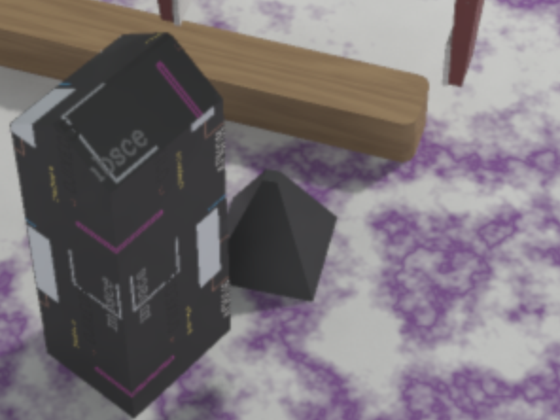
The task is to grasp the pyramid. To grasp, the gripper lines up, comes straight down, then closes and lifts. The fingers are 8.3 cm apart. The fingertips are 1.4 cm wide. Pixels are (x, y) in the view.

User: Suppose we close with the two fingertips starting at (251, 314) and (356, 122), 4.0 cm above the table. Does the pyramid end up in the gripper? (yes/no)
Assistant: no
